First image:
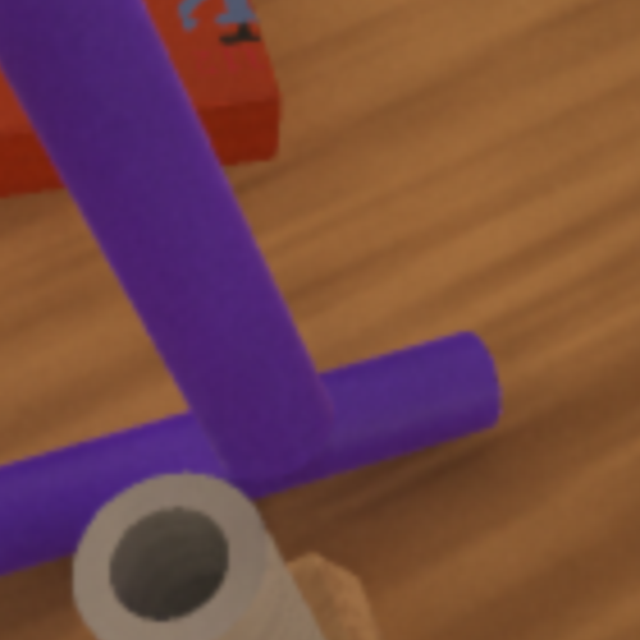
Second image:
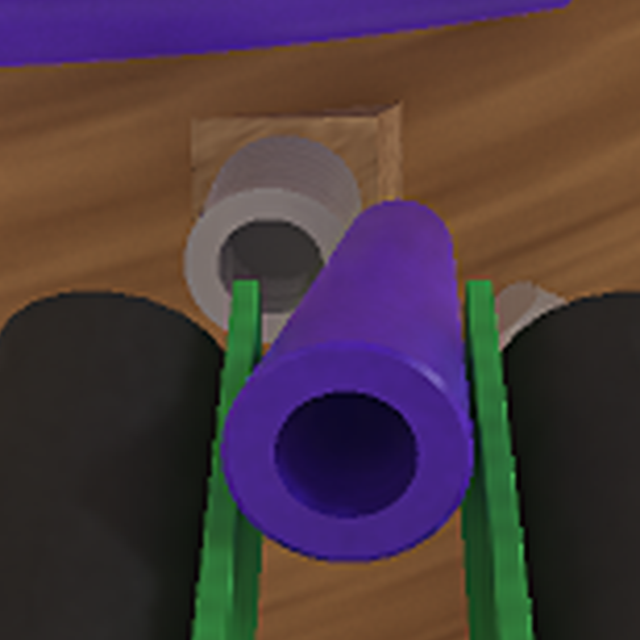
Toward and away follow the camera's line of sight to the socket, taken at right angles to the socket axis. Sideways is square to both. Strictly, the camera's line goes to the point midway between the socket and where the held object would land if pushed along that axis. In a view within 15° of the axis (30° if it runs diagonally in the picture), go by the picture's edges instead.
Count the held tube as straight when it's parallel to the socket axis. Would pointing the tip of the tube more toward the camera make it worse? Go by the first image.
Yes

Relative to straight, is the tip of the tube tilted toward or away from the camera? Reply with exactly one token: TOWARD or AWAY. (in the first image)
TOWARD

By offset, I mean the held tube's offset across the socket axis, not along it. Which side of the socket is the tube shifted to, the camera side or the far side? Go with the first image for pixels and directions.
The far side, 2.2 mm.

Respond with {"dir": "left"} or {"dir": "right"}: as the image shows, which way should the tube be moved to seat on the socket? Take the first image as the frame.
{"dir": "left"}

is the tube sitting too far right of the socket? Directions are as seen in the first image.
yes

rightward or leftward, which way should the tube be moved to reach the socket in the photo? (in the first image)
leftward
